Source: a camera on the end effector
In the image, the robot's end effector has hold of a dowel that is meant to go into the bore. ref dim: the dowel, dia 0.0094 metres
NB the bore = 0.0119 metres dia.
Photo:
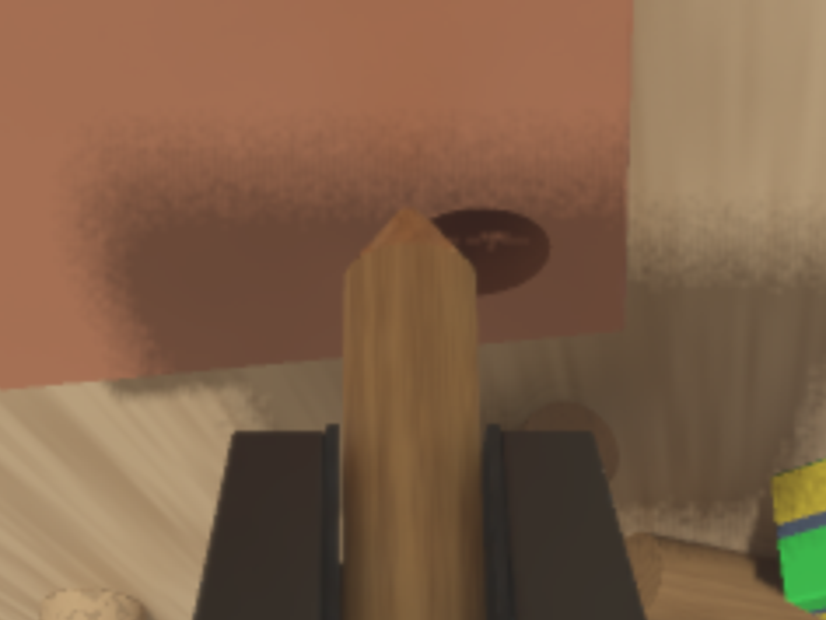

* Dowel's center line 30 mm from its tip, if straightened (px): (417, 604)
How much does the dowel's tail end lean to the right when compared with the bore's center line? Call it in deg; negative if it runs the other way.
-1
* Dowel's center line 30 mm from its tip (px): (412, 604)
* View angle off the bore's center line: 56°
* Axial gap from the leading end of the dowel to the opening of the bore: 2.0 mm
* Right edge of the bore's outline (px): (550, 250)
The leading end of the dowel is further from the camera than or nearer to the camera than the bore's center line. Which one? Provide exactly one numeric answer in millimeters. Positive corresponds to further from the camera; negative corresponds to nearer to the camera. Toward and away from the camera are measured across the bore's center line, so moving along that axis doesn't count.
-8.2
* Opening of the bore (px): (474, 254)
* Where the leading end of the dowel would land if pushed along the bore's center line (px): (408, 192)
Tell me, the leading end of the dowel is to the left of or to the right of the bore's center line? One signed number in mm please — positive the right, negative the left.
-4.8
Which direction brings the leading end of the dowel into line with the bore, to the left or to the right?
Right
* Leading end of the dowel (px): (409, 216)
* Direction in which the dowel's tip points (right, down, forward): [0.01, -0.93, 0.36]
